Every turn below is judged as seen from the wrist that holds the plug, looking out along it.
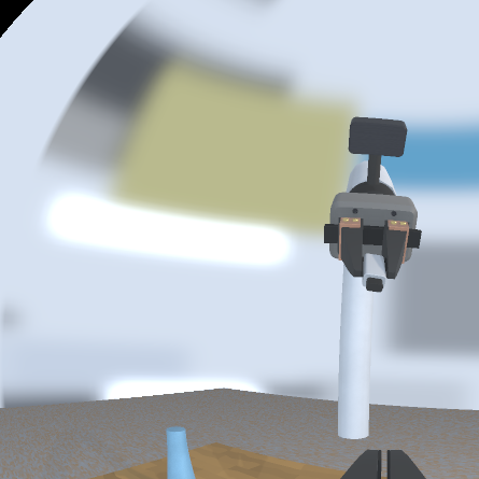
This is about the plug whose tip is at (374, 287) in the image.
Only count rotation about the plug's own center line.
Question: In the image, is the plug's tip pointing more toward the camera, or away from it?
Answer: Toward
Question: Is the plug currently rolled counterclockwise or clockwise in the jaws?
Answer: Counterclockwise
